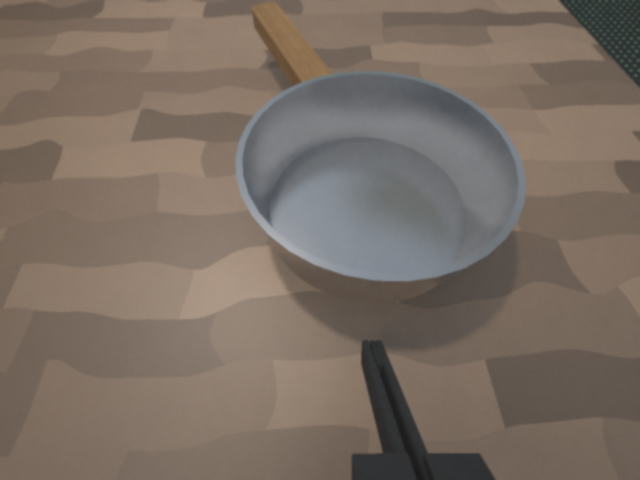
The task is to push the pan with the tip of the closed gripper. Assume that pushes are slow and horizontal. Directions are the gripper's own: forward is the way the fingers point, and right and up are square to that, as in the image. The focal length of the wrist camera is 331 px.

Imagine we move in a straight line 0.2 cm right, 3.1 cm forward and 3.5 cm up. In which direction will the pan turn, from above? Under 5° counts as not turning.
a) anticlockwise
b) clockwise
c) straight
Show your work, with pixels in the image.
The push goes from [371, 353] to [366, 261].
In the image, it goes mostly up.
The center of mass is at [363, 181]. Projected to the push's height, it's at [364, 177].
The push's line passes through the center of mass.
Pushing up, through the center of mass, slides it with almost no turn.
Answer: c
